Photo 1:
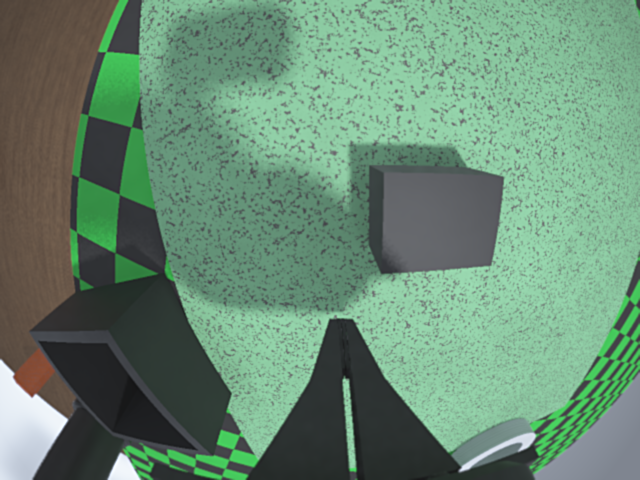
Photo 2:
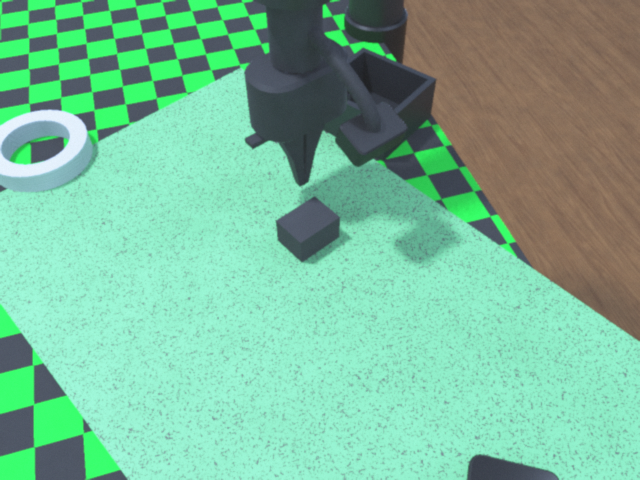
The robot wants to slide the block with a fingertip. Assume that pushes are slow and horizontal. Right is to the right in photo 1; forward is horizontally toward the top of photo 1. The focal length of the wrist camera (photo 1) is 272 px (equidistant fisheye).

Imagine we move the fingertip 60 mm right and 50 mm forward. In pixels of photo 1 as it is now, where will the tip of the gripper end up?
(467, 231)

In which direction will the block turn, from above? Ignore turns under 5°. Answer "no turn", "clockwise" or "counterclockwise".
counterclockwise
